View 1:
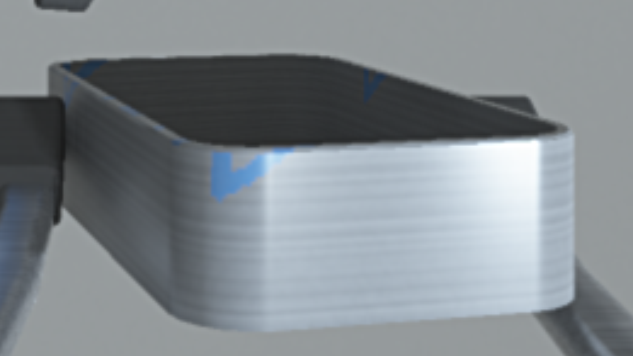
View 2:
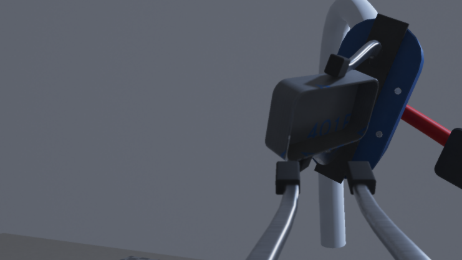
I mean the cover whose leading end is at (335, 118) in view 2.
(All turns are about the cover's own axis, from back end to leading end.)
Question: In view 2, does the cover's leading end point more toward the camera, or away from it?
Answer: toward

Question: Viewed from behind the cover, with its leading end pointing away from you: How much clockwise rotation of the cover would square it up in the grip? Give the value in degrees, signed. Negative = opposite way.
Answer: -14
